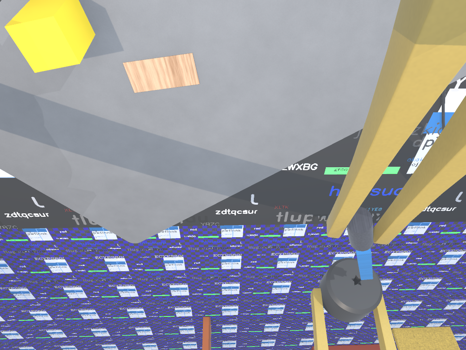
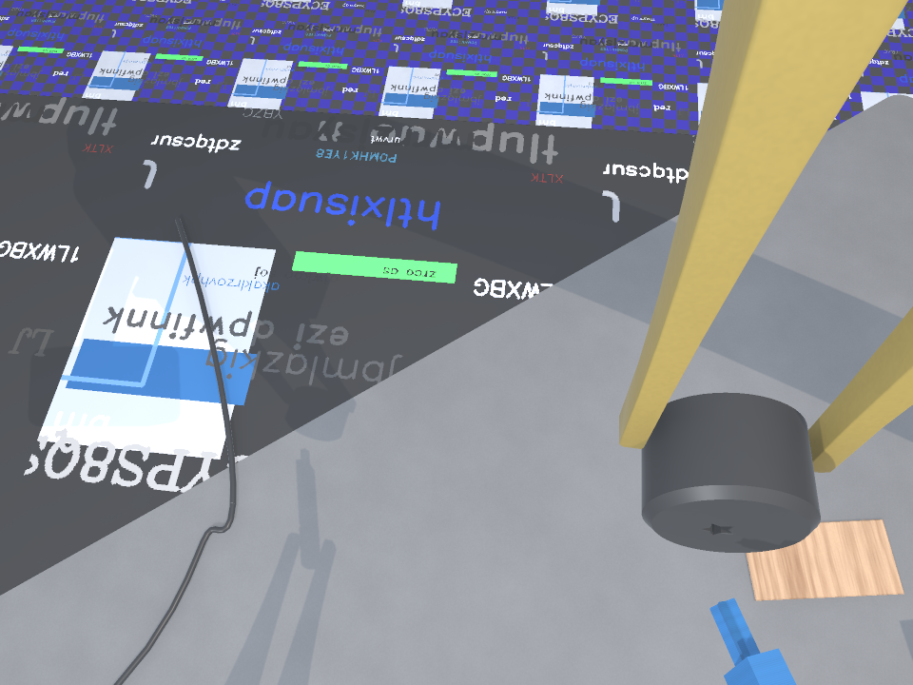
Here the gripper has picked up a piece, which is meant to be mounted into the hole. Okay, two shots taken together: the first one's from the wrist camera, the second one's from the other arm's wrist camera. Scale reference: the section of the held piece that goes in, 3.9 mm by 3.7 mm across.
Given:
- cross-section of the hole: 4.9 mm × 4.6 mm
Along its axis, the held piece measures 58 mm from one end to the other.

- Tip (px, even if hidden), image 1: x=365, y=272
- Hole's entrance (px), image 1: x=357, y=280
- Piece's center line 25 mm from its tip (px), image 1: x=363, y=254
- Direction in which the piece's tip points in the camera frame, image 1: [0.32, 0.49, 0.81]
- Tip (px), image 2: x=723, y=603
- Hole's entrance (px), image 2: x=718, y=530
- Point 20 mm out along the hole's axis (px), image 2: x=727, y=674
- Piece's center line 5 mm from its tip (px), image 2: x=739, y=639
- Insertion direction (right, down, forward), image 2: [0.14, -0.82, 0.55]
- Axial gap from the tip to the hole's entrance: 11 mm
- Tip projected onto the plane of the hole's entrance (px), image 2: x=718, y=529
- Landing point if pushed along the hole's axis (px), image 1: x=357, y=281
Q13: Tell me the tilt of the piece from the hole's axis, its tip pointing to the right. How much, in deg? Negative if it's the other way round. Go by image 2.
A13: -22
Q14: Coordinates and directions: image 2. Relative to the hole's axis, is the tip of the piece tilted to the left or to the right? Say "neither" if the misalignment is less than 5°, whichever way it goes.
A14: Left
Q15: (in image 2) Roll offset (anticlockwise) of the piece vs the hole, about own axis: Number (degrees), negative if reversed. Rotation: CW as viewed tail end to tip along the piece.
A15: 0
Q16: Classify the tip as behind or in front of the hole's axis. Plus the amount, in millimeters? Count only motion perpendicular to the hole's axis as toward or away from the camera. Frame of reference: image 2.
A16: 0 mm
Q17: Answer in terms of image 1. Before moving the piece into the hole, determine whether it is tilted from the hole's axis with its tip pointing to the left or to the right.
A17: Right
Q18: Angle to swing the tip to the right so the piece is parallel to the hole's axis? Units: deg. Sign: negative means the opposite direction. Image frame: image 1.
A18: -21
